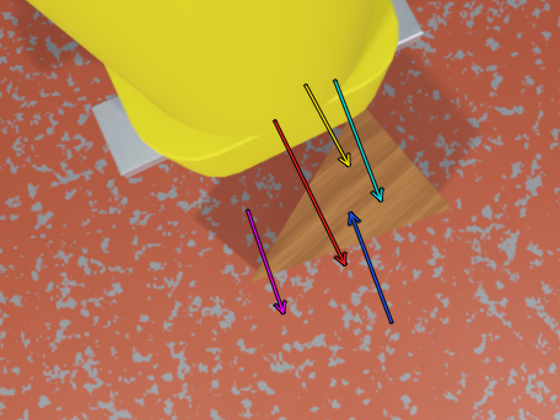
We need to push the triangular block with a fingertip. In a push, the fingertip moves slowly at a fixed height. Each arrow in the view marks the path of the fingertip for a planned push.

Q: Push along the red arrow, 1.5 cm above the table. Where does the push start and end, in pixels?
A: From (274, 120) to (344, 264)

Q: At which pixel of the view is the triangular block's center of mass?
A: (350, 199)

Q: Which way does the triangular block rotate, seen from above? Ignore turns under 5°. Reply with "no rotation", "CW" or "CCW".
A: CCW
